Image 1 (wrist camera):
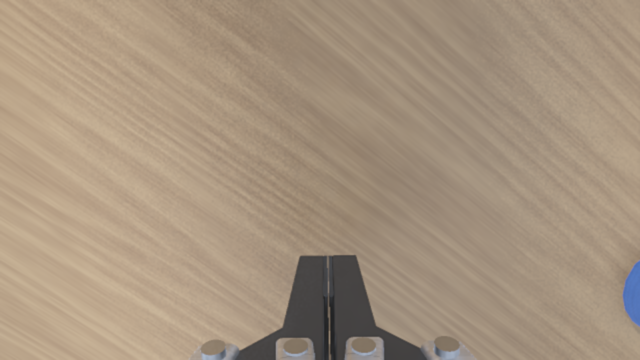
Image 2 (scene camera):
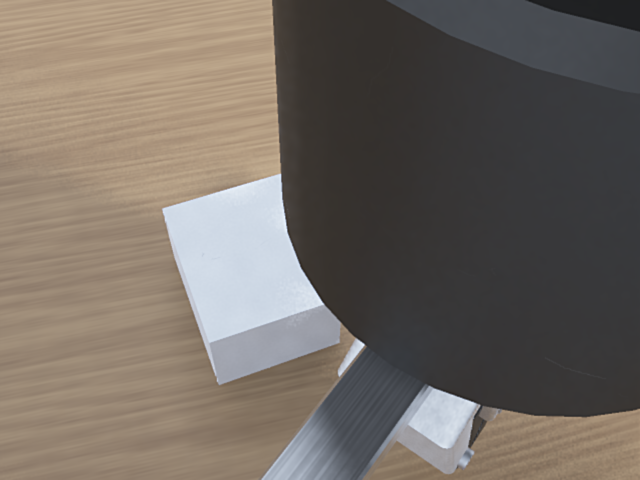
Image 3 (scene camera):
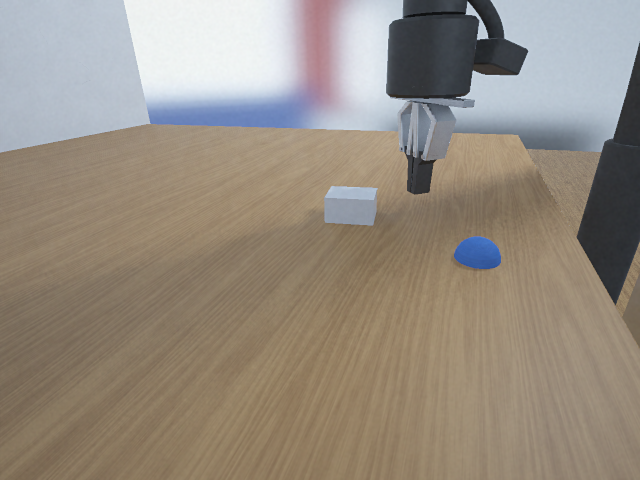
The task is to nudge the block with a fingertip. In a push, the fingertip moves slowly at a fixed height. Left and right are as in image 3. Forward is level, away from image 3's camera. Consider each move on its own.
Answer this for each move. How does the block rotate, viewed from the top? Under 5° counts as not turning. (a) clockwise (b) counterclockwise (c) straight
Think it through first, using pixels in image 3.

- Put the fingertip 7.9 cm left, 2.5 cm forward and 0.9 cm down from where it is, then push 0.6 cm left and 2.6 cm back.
Center of mass: (351, 205)
Path: (343, 194) to (339, 202)
Looking along the push, its line passes 1.5 cm right of the center of mass.
Pushing on the right turns it counterclockwise.
Answer: b

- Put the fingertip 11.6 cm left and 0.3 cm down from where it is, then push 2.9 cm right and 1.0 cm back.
Center of mass: (351, 205)
Path: (310, 197) to (338, 199)
The line of the push goes through the center of mass.
That leaves almost no lever to turn it.
Answer: c

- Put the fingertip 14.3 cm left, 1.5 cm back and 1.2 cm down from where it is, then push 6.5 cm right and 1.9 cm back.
Center of mass: (351, 205)
Path: (285, 210) to (347, 215)
Looking along the push, its line passes 2.0 cm right of the center of mass.
Pushing on the right turns it counterclockwise.
Answer: b

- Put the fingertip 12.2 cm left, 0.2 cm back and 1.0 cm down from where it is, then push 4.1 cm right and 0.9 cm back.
Center of mass: (351, 205)
Path: (305, 203) to (343, 205)
Looking along the push, its line passes 0.1 cm left of the center of mass.
That leaves almost no lever to turn it.
Answer: c

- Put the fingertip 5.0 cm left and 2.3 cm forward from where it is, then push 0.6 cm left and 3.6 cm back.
Center of mass: (351, 205)
Path: (368, 186) to (367, 197)
Looking along the push, its line passes 1.6 cm left of the center of mass.
Pushing on the left turns it clockwise.
Answer: a
